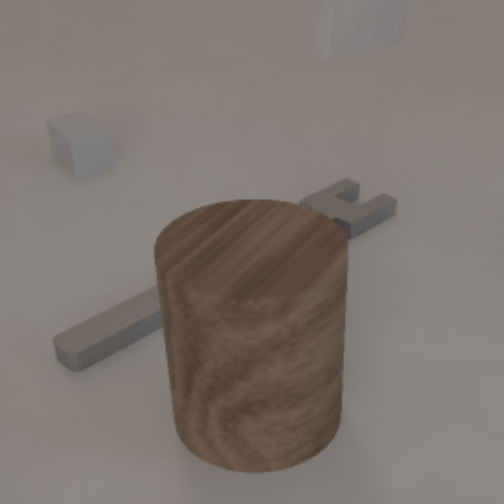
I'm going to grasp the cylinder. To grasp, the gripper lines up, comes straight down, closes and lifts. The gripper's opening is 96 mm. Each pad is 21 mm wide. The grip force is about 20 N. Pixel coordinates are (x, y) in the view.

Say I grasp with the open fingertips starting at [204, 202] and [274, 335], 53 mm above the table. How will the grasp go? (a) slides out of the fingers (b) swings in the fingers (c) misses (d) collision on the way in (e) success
d
